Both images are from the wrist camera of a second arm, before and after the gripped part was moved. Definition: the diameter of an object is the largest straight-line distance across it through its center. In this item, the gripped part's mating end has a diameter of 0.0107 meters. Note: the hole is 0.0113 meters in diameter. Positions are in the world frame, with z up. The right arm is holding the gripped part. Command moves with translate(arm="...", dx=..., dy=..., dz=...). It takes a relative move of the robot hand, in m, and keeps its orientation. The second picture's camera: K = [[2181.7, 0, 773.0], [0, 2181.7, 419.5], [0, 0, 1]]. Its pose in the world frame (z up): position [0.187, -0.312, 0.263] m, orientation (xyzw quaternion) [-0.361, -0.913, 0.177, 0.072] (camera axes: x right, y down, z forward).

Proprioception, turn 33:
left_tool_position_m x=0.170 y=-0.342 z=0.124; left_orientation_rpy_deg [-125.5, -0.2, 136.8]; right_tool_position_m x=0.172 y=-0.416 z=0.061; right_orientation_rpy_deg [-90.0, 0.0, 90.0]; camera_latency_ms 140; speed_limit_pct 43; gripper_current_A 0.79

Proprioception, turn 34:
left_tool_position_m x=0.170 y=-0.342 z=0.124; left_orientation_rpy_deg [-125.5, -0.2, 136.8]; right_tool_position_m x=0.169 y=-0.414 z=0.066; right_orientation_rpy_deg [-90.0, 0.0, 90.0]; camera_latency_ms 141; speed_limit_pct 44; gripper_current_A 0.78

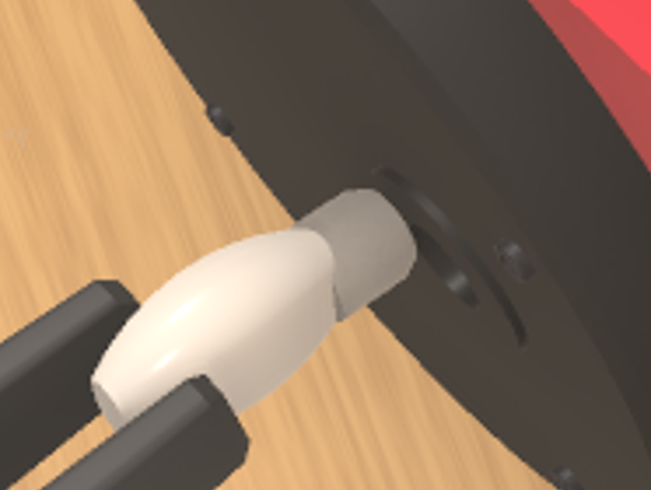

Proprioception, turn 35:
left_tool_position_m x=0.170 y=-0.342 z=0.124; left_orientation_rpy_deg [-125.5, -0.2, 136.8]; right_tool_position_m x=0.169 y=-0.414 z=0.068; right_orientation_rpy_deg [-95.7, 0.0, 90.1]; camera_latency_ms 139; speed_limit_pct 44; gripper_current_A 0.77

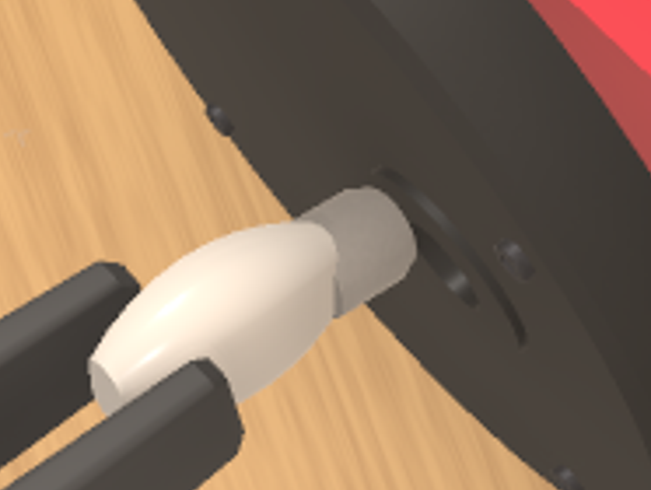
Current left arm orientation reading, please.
[-125.5, -0.2, 136.8]
